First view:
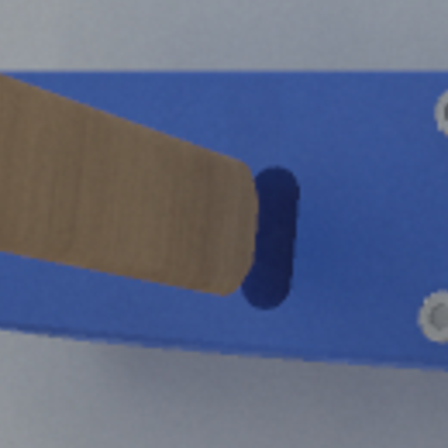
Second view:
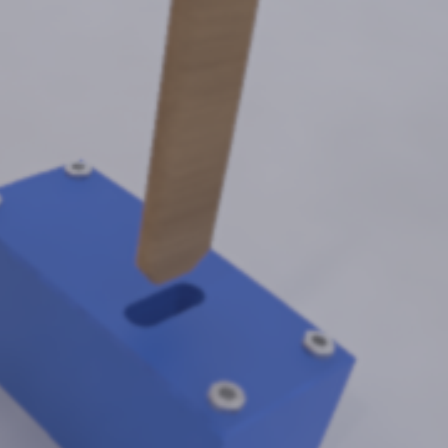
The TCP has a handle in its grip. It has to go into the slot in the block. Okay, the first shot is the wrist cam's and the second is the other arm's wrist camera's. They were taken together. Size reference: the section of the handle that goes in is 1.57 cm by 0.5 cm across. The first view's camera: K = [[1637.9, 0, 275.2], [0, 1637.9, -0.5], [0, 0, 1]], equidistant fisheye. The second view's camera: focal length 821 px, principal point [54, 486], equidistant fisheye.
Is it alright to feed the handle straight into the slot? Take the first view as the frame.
Yes. It's lined up and straight, so guide it straight in.
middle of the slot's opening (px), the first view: [270, 237]
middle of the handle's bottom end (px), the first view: [244, 231]
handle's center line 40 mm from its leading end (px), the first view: [56, 179]
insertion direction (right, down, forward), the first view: [0.43, 0.25, 0.87]
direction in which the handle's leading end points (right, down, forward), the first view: [0.43, 0.25, 0.87]
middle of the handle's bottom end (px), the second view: [170, 273]
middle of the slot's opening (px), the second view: [165, 304]
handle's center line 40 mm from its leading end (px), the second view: [207, 57]
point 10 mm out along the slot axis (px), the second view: [173, 258]
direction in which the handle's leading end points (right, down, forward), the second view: [-0.05, 0.62, 0.79]
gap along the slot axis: 7 mm
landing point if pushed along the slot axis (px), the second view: [164, 304]
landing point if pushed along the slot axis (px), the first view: [270, 238]
